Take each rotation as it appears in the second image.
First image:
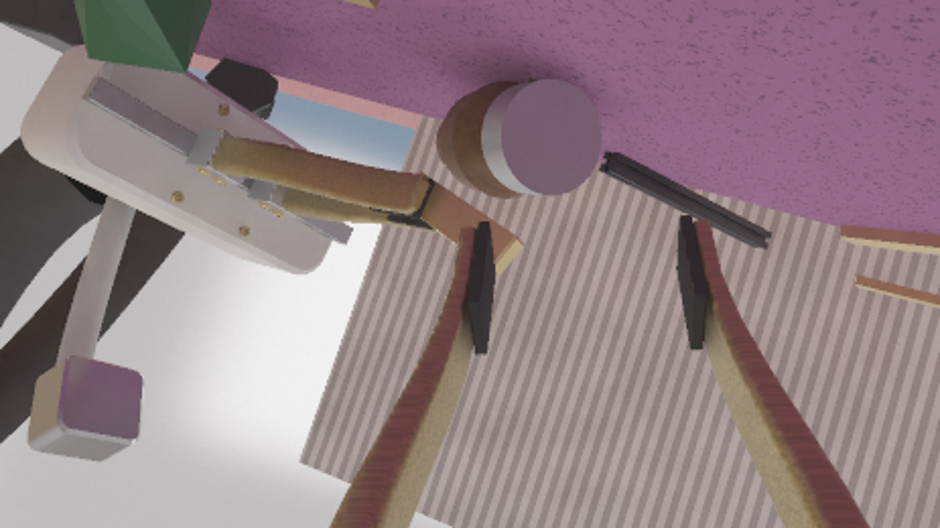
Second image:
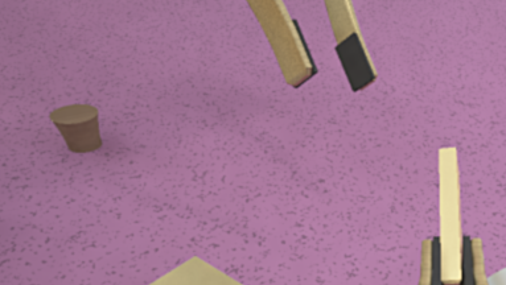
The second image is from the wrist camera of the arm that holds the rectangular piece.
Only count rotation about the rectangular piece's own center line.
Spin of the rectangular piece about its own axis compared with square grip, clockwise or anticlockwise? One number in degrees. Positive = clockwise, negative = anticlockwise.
-5
